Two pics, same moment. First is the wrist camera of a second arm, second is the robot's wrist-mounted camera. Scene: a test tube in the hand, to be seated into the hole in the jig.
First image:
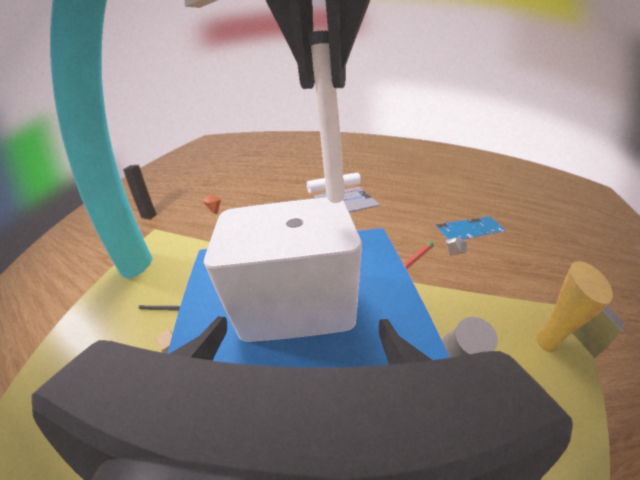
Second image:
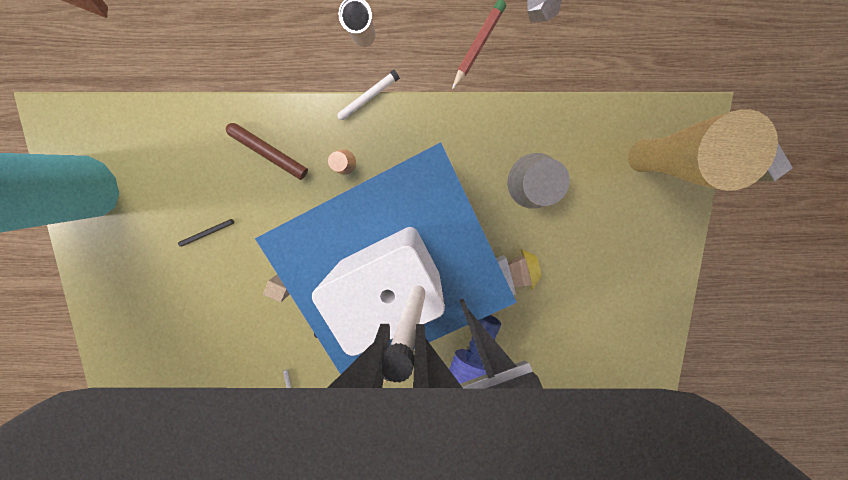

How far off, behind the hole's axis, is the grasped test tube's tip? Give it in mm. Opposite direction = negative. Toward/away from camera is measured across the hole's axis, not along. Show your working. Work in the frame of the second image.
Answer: The second image: leading end at [418, 290], hole at [387, 296]
The first image: leading end at [336, 202], hole at [294, 222]
Let g be the gap along the axis, d the offset away from the second image's camera, and s the offset to the right in the second image
s ≈ 17.0 mm
In the second image it looks -7.2 mm out along the axis: 0.42 g + 0.9 d - 0.1 s = -7.2
In the first image it looks 6.9 mm out along the axis: 0.85 g - 0.43 d - 0.32 s = 6.9
Solving: g = 9.2 mm, d = -10.4 mm
Answer: -10.4

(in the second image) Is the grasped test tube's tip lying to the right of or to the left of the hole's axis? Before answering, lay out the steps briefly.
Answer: Leading end at [418, 290], hole at [387, 296]
Gap along the axis ≈ 9.3 mm
Pushed straight in, it lands at [418, 284]
Its miss has a component of 29.0 px to the right
Scale that way ≈ 1.7 px/mm
Offset = 29.0 / 1.7 = 17.1 mm
Answer: right

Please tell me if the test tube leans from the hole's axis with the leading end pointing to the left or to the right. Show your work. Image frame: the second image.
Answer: Leading end at [418, 290]
50 mm back along its center line: [406, 331]
If it were straight, that would be at [417, 341]
The difference has a component of 11.7 px to the left
At about 2.55 px/mm, that's 11.7 / 2.55 = 4.6 mm
Its tail end leans asin(4.6 / 50) = 5° that way, so its leading end points to the right
Answer: right

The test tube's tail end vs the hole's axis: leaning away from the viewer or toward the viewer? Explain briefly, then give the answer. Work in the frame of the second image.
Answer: Leading end at [418, 290]
50 mm back along its center line: [406, 331]
If it were straight, that would be at [417, 341]
The difference has a component of 8.1 px toward the viewer
At about 2.32 px/mm, that's 8.1 / 2.32 = 3.5 mm
Its tail end leans asin(3.5 / 50) = 4° that way, so its leading end points away from the viewer
Answer: toward
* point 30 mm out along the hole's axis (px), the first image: [287, 163]
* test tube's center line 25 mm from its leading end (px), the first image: [331, 148]
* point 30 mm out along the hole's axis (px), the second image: [380, 321]
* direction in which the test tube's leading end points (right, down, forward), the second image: [0.07, -0.12, 0.99]
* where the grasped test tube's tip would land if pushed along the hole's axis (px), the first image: [336, 219]

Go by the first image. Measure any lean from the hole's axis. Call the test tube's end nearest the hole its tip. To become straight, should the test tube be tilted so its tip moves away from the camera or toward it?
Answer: It should be tilted so its tip moves away from the camera.

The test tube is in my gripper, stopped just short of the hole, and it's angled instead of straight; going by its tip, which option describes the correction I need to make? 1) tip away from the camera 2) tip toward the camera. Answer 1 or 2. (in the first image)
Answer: 1

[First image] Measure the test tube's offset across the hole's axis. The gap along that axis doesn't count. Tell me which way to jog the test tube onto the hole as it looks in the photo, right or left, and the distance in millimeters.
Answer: Left, 20.0 millimeters

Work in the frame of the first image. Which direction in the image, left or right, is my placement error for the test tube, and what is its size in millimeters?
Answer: Right, 20.0 mm
